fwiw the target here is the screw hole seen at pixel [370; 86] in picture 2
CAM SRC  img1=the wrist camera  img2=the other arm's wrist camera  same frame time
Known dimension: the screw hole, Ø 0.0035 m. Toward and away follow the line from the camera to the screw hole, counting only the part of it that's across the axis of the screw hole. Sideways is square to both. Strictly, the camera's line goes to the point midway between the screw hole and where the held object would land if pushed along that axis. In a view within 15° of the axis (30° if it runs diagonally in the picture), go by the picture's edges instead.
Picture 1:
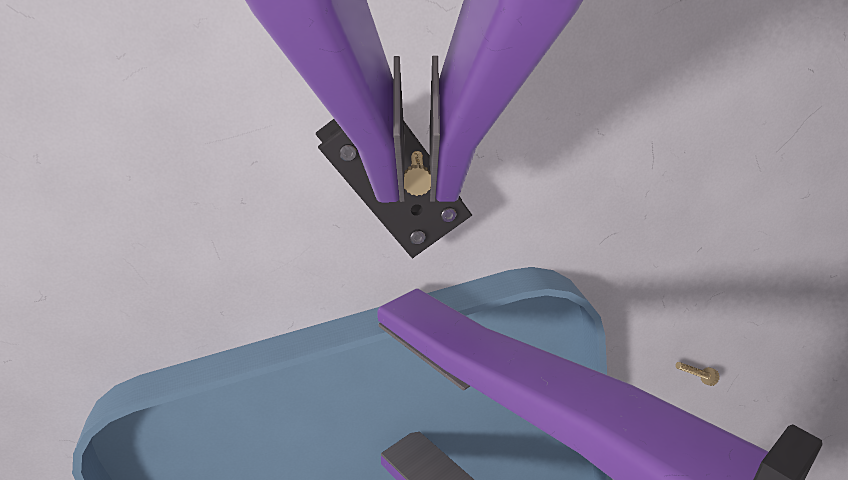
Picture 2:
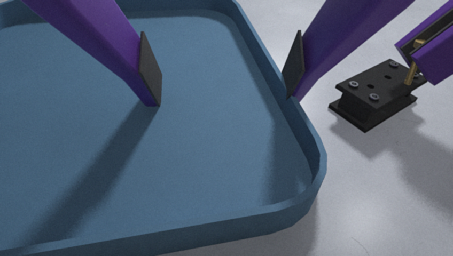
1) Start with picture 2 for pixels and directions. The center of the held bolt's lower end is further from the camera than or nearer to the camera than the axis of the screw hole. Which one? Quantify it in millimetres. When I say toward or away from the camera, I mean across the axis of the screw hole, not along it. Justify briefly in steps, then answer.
Picture 2: tip at (407, 83), screw hole at (370, 86)
Picture 1: tip at (417, 155), screw hole at (416, 210)
Let g be the gap along the axis, d the offset away from picture 2's camera, and s the offset to the right in picture 2
s ≈ 13.7 mm
In picture 2 it looks 6.3 mm out along the axis: 0.86 g + 0.52 d - 0.03 s = 6.3
In picture 1 it looks -13.0 mm out along the axis: 0.45 g - 0.76 d - 0.46 s = -13.0
Solving: g = 1.8 mm, d = 9.9 mm
=> 9.9 mm further
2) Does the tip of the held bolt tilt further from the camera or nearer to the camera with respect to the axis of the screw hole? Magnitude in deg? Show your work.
If it were straight, the held bolt would be seen about 61° from end-on
It's seen about 71° from end-on
Its rear end leans 71 - 61 = 10° further from the camera, so its tip points nearer to the camera
=> 10 deg nearer
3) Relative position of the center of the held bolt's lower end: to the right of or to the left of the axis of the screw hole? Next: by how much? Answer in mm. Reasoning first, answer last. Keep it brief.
Tip at (407, 83), screw hole at (370, 86)
Gap along the axis ≈ 1.8 mm
Pushed straight in, it lands at (405, 87)
Its miss has a component of 31.6 px to the right
Scale that way ≈ 2.31 px/mm
Offset = 31.6 / 2.31 = 13.7 mm
=> 13.7 mm right
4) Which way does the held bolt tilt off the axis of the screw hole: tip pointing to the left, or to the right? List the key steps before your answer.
Tip at (407, 83)
10 mm back along its center line: (415, 63)
If it were straight, that would be at (417, 65)
The difference has a component of 2.4 px to the left
At about 2.48 px/mm, that's 2.4 / 2.48 = 1.0 mm
Its rear end leans asin(1.0 / 10) = 6° that way, so its tip points to the right
=> Right
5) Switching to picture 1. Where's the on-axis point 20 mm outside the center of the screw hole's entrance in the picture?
(432, 241)
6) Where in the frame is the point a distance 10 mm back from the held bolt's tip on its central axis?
(417, 168)
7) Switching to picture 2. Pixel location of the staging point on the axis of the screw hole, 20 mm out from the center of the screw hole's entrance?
(387, 48)
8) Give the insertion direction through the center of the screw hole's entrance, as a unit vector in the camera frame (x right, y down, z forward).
[-0.05, 0.72, 0.69]
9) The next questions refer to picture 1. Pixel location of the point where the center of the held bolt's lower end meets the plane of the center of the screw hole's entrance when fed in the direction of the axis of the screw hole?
(415, 153)
